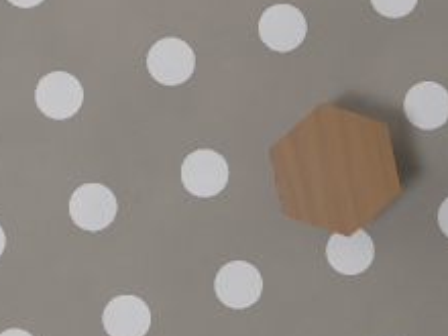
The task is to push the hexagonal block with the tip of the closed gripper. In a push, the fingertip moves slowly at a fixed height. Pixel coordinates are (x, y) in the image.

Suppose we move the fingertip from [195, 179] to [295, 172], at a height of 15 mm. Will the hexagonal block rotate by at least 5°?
No.
